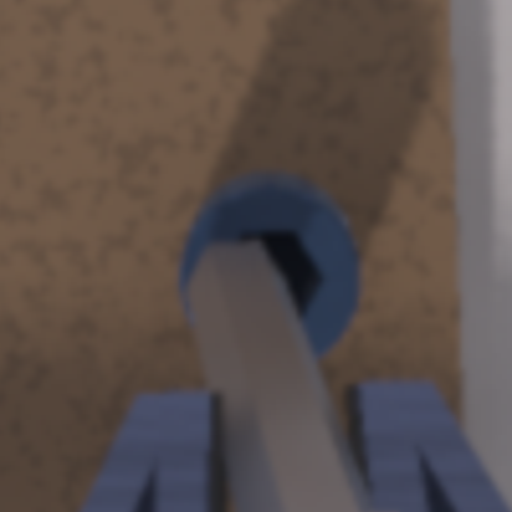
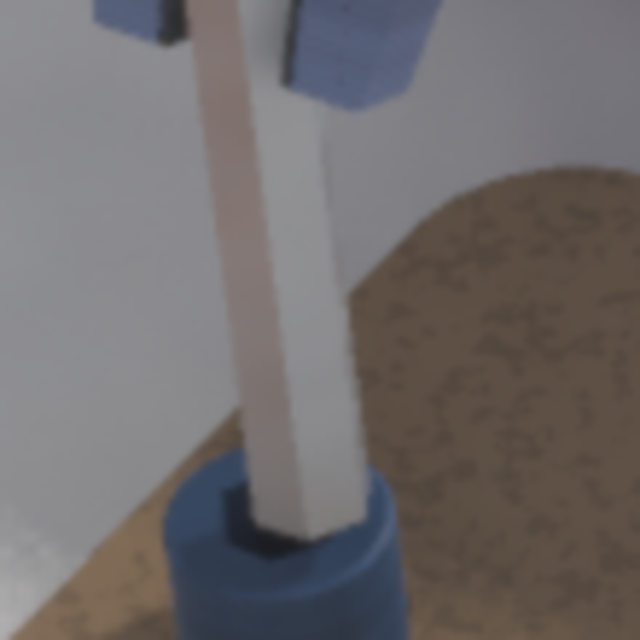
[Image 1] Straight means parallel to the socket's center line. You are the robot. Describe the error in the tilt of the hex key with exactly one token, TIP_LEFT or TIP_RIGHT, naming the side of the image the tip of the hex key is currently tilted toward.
TIP_LEFT
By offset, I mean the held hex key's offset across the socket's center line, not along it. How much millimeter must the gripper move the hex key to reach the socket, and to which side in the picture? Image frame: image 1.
2.6 mm to the right
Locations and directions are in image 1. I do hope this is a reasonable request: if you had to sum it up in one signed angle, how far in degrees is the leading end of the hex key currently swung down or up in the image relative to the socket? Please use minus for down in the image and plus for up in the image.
+6°
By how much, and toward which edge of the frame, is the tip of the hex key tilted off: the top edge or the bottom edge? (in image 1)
6° toward the top edge
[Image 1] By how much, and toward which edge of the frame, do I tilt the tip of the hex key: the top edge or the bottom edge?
6° toward the bottom edge
